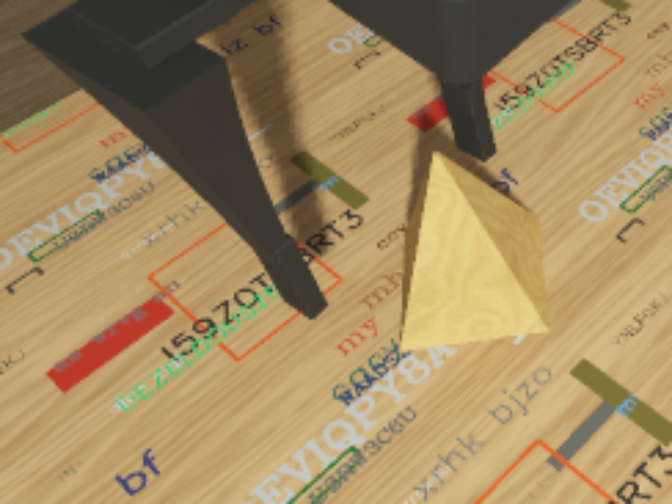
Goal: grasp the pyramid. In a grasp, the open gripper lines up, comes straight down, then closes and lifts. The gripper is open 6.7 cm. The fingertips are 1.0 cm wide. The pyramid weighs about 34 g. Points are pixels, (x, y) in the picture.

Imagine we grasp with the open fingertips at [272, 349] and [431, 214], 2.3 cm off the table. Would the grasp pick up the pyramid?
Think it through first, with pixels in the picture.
Way in: a finger hits the pyramid at [435, 189].
Answer: No
